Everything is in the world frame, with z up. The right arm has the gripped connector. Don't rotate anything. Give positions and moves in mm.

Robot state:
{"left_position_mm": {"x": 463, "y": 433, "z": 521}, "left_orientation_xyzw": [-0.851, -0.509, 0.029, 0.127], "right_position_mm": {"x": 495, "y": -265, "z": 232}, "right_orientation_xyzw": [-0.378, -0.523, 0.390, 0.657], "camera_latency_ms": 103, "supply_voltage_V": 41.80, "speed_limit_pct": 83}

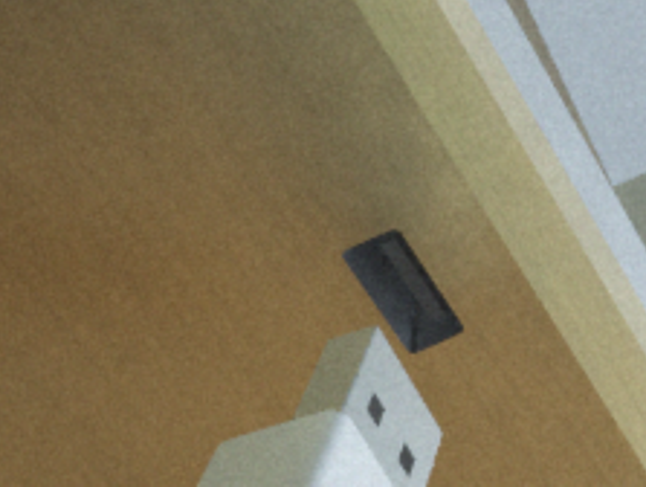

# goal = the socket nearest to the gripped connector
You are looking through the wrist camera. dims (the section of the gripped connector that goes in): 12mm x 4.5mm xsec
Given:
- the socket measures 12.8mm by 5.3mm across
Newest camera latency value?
103 ms
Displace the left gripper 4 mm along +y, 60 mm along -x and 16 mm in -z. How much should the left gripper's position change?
{"x": -60, "y": 4, "z": -16}
